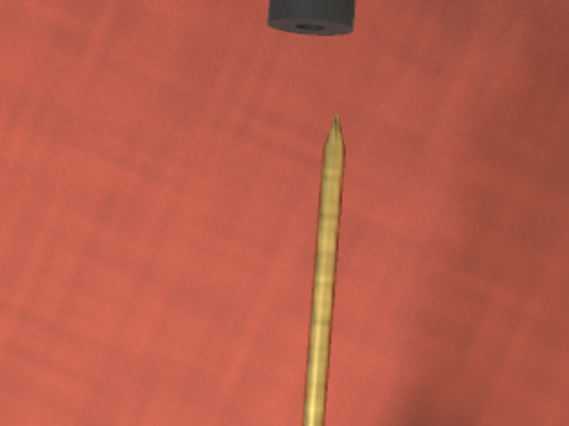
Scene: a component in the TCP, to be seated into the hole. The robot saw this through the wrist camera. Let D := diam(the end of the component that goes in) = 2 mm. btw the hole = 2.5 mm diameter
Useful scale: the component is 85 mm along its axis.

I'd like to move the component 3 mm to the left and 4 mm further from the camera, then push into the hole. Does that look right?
Not yet. That move goes the wrong way. Shift the component 3 mm to the left and 4 mm nearer to the camera. Then push it straight in.
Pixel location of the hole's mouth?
[310, 27]
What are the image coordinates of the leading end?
[336, 114]
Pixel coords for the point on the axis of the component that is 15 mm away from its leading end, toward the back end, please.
[323, 291]
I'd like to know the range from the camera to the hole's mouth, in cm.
14.2 cm
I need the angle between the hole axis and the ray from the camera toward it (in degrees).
80°
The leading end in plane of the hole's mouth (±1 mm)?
no
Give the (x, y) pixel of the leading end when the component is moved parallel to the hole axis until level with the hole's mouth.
[342, 38]
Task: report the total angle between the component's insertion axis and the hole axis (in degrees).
0°
